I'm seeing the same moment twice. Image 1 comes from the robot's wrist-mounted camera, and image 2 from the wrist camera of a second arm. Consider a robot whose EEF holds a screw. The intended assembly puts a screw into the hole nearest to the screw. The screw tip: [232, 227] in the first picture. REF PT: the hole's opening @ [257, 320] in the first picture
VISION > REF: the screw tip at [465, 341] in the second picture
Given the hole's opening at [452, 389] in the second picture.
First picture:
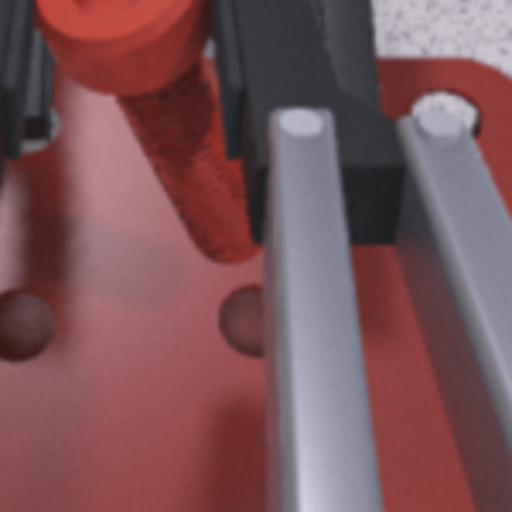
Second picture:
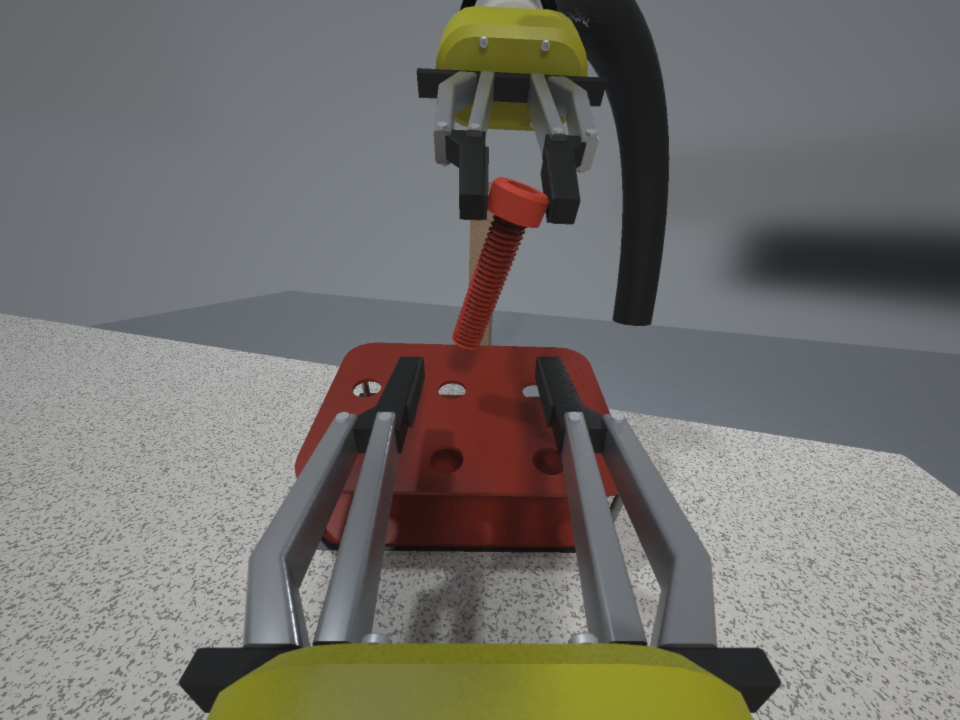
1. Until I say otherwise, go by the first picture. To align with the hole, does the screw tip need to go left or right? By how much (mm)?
Right, 7.7 mm

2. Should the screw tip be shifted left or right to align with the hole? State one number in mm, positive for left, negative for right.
-7.7

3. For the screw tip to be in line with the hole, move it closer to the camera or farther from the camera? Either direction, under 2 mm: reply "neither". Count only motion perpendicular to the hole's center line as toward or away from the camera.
neither

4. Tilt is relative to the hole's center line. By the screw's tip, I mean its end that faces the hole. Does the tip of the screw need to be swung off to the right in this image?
No.

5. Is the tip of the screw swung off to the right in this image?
Yes.

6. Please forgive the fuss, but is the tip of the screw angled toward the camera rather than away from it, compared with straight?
No

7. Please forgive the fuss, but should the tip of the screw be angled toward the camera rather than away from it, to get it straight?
Yes
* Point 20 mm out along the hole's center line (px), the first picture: [265, 275]
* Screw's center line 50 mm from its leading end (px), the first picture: [163, 85]
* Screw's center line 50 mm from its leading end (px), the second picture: [498, 253]
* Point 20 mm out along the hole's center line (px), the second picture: [451, 362]
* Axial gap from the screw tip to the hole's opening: 35.9 mm
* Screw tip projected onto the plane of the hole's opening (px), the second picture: [464, 391]
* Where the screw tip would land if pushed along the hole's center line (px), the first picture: [220, 312]
